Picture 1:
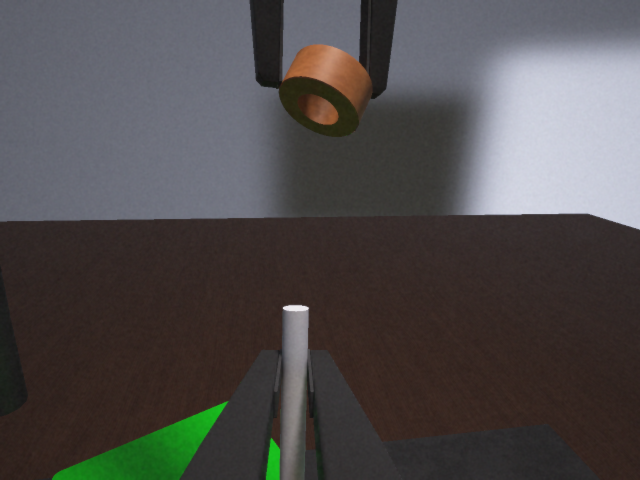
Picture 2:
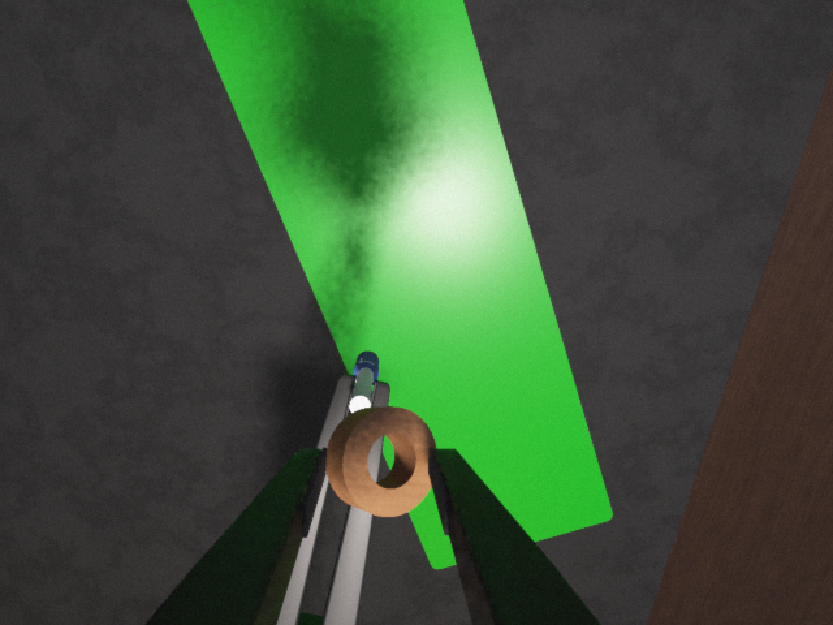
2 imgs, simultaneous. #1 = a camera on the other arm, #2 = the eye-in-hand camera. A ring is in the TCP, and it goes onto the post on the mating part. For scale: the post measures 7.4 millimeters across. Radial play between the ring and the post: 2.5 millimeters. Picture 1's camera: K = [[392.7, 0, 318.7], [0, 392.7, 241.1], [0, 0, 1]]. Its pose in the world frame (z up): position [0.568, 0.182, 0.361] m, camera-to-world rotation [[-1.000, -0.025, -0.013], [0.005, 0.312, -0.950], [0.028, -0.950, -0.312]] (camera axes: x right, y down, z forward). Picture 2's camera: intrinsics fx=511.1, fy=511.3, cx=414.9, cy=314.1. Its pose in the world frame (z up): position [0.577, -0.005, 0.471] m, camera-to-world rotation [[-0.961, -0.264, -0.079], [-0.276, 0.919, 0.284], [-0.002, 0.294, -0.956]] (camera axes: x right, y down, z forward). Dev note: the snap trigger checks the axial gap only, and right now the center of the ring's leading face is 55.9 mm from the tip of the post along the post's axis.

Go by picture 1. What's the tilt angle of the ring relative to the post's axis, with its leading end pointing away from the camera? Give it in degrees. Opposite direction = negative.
-19

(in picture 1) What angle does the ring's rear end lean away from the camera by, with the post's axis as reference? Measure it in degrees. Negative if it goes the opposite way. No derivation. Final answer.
+19

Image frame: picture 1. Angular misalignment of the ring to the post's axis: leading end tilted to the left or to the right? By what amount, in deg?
22° left

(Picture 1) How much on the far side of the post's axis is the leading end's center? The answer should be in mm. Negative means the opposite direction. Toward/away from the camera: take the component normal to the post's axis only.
+1.6

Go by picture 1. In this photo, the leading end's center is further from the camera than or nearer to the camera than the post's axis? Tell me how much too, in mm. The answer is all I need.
1.6 mm further
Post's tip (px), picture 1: [295, 308]
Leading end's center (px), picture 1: [317, 110]
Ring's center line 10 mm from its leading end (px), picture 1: [331, 82]
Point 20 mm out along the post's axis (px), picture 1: [297, 237]
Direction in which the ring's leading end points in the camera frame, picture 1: [-0.38, 0.88, -0.27]
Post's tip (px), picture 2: [360, 406]
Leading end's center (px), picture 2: [371, 456]
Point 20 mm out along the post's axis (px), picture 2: [357, 420]
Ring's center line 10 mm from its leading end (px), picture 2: [390, 460]
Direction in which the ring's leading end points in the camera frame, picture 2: [-0.50, 0.16, 0.85]
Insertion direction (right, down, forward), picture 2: [-0.07, -0.05, 1.00]
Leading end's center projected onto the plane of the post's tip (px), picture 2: [374, 405]
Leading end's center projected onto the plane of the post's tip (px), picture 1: [312, 307]

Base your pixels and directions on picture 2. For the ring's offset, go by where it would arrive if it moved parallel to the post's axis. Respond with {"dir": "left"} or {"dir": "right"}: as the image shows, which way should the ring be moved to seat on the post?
{"dir": "left"}

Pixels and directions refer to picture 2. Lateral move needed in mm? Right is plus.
-5.1 mm

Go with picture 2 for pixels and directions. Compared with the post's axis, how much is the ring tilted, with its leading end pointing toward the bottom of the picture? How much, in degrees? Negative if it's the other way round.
+12
